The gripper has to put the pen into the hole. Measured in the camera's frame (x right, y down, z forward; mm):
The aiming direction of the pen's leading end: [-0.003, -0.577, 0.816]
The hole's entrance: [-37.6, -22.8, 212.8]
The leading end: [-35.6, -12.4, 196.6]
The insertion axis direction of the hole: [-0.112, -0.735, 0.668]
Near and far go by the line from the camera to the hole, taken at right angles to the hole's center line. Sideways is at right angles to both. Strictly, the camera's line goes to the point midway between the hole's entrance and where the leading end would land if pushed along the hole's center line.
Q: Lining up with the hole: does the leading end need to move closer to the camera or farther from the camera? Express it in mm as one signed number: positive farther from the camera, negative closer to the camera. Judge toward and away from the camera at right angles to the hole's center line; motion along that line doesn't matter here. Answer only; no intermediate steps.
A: 4.9
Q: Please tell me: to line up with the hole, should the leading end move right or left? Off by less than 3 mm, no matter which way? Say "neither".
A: neither
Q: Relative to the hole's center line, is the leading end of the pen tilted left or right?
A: right
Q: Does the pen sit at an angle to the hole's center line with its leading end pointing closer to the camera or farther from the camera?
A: farther
